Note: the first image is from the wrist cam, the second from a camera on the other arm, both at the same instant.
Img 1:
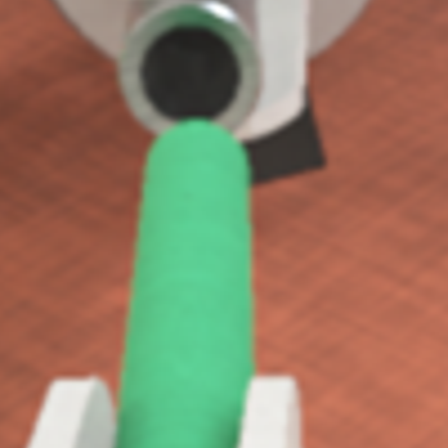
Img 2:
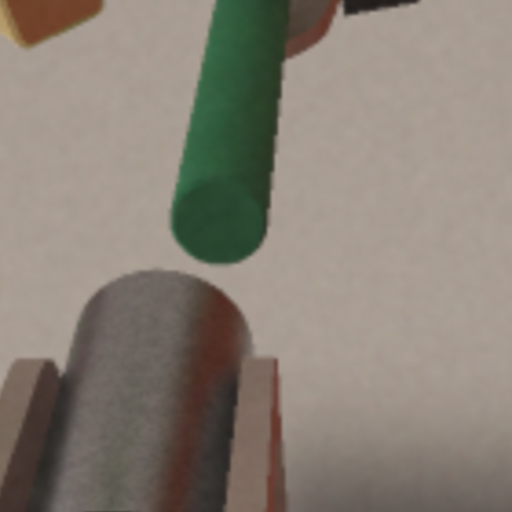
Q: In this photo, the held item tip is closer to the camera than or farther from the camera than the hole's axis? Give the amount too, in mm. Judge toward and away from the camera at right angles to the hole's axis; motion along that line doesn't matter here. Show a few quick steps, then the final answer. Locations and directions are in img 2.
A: Img 2: tip at (218, 223), hole at (164, 346)
Img 1: tip at (197, 169), hole at (190, 75)
Let g be the gap along the axis, d the offset away from img 2's camera, and s the offset to the right in img 2
s ≈ 3.8 mm
In img 2 it looks 15.5 mm out along the axis: 0.54 g - 0.84 d + 0.02 s = 15.5
In img 1 it looks 1.4 mm across the axis (right is positive): 0.86 d + 0.52 s = 1.4
Solving: g = 27.5 mm, d = -0.7 mm
Answer: Closer, 0.7 mm
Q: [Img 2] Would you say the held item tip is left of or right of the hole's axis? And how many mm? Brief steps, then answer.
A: Tip at (218, 223), hole at (164, 346)
Gap along the axis ≈ 27.7 mm
Pushed straight in, it lands at (201, 347)
Its miss has a component of 36.3 px right
Scale that way ≈ 9.63 px/mm
Offset = 36.3 / 9.63 = 3.8 mm
Answer: Right, 3.8 mm
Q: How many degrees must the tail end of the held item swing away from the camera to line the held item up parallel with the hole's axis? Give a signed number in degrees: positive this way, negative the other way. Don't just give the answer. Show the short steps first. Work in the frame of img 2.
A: Tip at (218, 223)
50 mm back along its center line: (243, 63)
If it were straight, that would be at (240, 64)
The difference has a component of 2.2 px closer to the camera
At about 6.64 px/mm, that's 2.2 / 6.64 = 0.3 mm
Its tail end leans asin(0.3 / 50) = 0° that way
Answer: 0
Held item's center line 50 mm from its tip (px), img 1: (190, 341)
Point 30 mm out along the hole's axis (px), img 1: (186, 144)
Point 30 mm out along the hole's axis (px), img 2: (187, 214)
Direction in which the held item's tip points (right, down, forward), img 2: [-0.06, 0.61, -0.79]
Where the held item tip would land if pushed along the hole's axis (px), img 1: (199, 103)
